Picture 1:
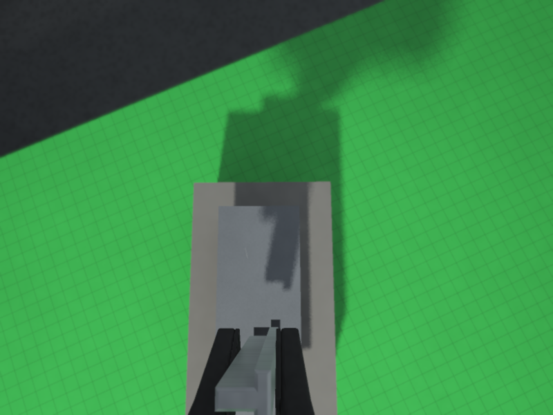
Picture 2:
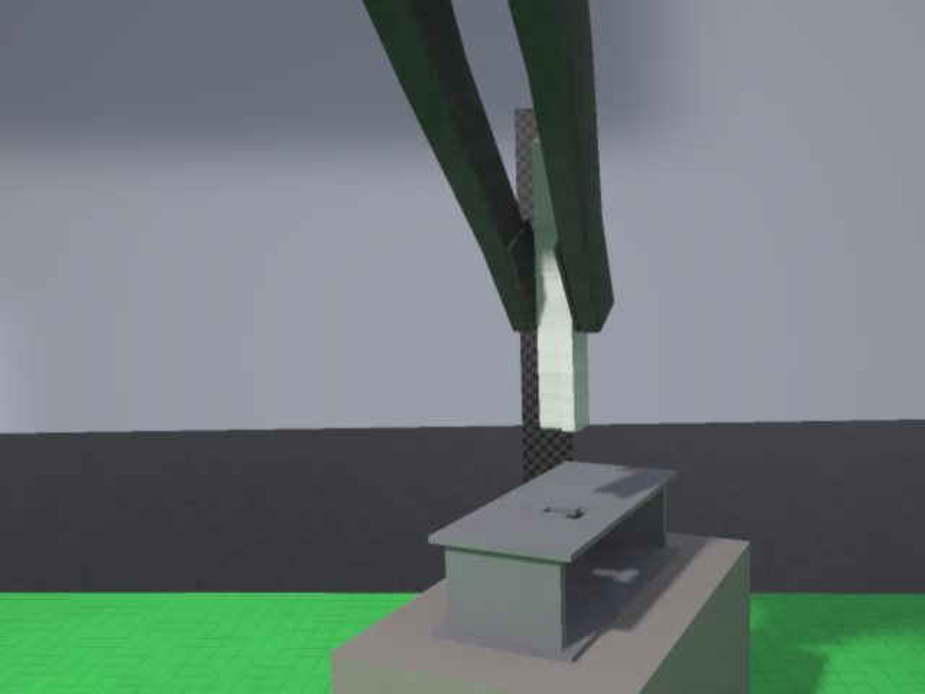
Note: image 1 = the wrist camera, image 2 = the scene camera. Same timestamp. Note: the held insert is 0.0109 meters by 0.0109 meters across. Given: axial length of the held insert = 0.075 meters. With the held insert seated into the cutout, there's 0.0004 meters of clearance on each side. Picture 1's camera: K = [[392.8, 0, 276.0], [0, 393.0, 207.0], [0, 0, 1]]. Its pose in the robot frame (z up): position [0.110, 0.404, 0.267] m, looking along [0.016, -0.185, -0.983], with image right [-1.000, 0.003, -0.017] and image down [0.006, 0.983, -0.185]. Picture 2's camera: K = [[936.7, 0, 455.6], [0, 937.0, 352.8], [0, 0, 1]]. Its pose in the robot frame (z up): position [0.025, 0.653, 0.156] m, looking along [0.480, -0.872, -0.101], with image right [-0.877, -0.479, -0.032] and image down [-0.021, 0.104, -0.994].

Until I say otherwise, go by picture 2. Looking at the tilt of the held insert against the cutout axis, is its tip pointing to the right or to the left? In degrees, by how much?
0 deg
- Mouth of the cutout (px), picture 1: [266, 333]
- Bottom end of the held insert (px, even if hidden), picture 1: [264, 341]
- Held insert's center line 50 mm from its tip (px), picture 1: [253, 371]
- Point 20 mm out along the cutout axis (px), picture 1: [264, 339]
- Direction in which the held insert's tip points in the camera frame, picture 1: [0.02, 0.19, 0.98]
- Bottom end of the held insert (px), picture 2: [562, 429]
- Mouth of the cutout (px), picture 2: [565, 511]
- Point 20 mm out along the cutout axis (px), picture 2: [563, 437]
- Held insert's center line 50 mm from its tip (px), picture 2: [557, 237]
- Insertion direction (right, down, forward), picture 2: [0.03, 0.99, 0.10]
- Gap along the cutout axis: 22.2 mm
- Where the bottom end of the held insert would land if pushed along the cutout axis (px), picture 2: [564, 511]
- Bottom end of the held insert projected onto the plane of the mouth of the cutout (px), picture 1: [266, 334]
